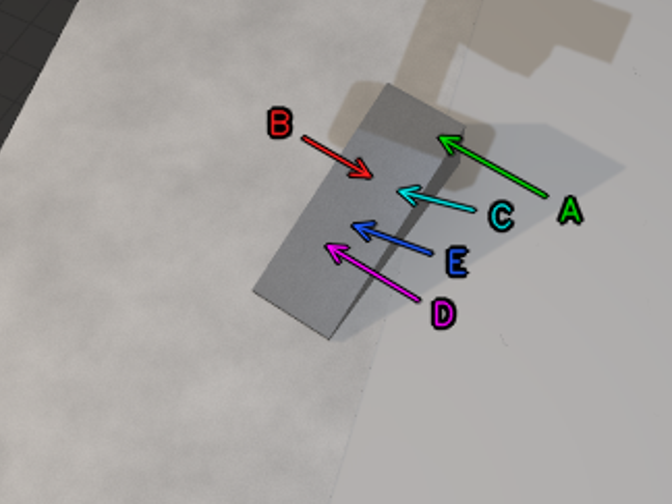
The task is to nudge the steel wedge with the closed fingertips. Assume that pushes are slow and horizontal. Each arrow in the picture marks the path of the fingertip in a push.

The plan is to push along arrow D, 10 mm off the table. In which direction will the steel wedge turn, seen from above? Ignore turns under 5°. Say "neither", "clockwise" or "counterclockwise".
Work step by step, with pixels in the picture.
The push goes from (418, 300) to (328, 246).
In the picture, it goes mostly left.
The center of mass is at (378, 189).
The push's line passes below the center of mass.
Pushing left, below the center of mass, turns it clockwise.
Answer: clockwise
